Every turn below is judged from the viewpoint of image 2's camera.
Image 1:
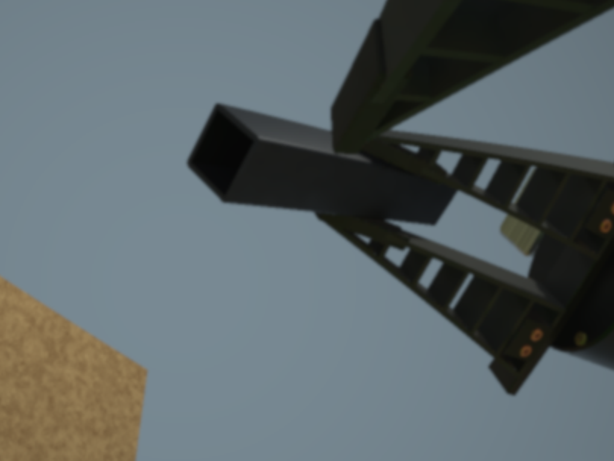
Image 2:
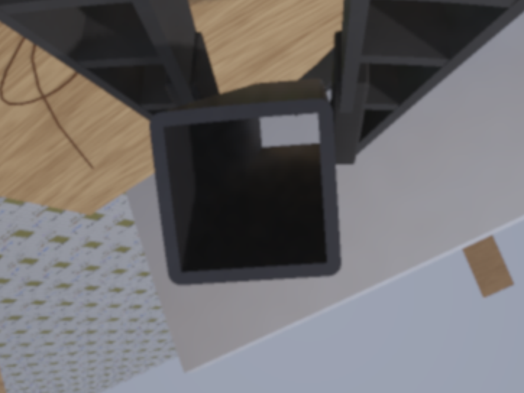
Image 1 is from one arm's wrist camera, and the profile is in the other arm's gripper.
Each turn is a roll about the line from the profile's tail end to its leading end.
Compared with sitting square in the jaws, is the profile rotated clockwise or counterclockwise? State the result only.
counterclockwise
